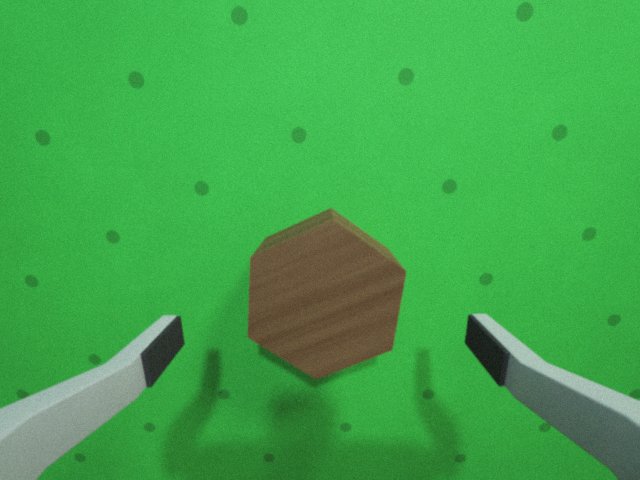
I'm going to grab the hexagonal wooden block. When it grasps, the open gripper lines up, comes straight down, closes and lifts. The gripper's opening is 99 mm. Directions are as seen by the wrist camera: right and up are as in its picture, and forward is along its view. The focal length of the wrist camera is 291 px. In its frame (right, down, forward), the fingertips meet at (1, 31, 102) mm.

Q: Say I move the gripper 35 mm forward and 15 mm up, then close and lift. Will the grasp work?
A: Yes

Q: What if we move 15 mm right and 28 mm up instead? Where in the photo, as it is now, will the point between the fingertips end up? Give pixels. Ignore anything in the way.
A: (365, 248)

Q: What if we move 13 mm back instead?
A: (324, 342)

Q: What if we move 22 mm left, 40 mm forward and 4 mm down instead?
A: (277, 312)

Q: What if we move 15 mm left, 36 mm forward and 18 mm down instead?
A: (290, 343)
